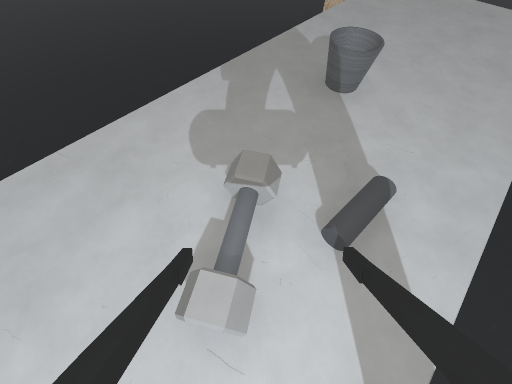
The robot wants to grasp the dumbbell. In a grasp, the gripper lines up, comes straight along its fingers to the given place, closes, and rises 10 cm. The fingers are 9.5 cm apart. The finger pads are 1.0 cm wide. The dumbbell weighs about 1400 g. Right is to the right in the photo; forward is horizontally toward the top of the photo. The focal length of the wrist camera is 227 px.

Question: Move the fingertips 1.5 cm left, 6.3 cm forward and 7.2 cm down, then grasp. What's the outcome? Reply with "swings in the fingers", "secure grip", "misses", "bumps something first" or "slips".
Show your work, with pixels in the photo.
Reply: Open fingertips: [202, 215] and [293, 215]
Their height above the table: 4.6 cm
Way in: clear.
Between the pads: nothing. They close 0.3 cm to the side of it.
Answer: misses

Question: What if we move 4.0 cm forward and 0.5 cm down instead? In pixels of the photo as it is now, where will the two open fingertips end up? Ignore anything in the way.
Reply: [202, 202] and [329, 202]

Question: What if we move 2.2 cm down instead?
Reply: [199, 264] and [332, 263]

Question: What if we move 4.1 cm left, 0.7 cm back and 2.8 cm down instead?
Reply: [142, 275] and [275, 273]

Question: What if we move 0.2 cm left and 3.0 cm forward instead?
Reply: [196, 211] and [331, 211]

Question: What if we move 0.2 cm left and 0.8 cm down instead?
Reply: [191, 258] and [334, 257]

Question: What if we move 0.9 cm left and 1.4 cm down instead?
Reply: [183, 260] and [322, 259]

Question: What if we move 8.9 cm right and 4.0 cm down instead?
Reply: [317, 270] and [437, 269]

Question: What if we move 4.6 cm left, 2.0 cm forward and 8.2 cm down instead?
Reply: [167, 259] and [264, 258]
